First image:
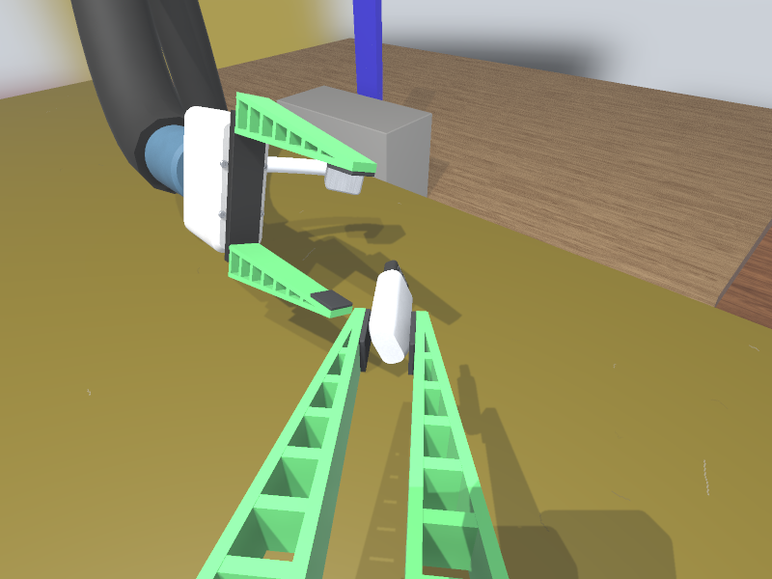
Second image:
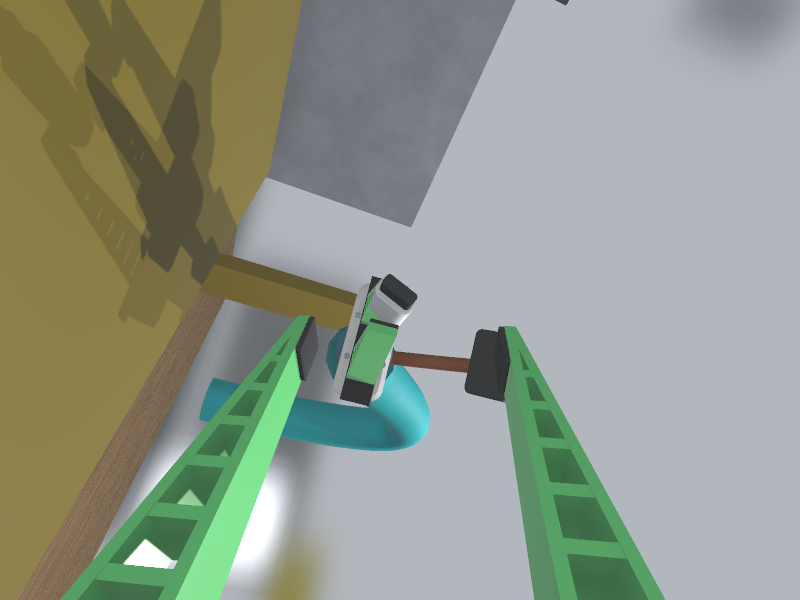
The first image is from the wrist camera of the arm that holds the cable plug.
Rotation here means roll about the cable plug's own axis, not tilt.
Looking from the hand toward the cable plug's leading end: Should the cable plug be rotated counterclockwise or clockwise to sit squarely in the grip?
Clockwise
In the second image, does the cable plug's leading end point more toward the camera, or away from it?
Toward
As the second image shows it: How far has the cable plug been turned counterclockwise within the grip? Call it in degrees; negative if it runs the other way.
-24
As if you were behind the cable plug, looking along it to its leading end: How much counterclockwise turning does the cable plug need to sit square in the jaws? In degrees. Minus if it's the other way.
-24
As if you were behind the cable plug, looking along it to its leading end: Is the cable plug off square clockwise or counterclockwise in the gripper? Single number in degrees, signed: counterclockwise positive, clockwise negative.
24
